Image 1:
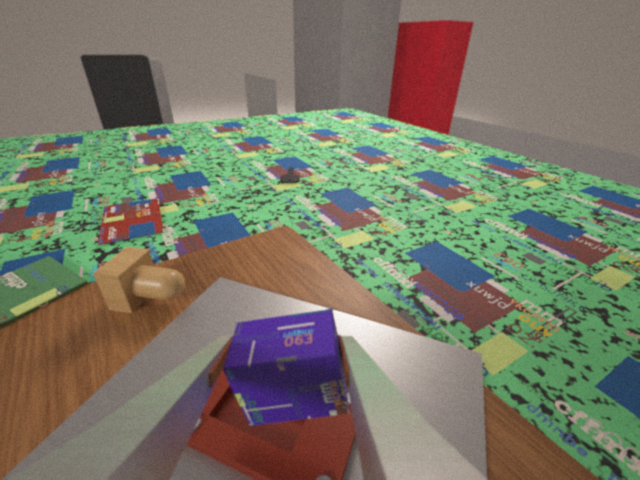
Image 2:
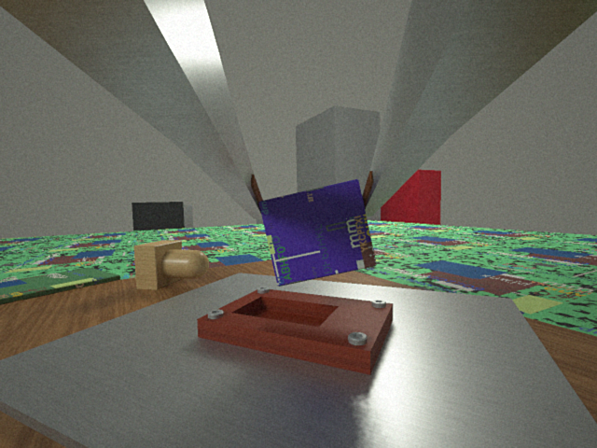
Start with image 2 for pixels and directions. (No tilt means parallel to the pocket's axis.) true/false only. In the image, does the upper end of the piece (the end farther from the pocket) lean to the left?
true

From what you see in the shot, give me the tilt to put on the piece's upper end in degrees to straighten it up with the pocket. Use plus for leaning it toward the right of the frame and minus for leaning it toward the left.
11°

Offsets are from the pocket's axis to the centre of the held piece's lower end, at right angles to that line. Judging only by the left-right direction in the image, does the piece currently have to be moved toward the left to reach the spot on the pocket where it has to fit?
Yes

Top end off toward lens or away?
away

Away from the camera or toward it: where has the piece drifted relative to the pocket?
Toward it

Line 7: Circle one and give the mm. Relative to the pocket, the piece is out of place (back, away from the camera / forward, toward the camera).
Forward, toward the camera, 5.9 mm

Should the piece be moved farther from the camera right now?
Yes
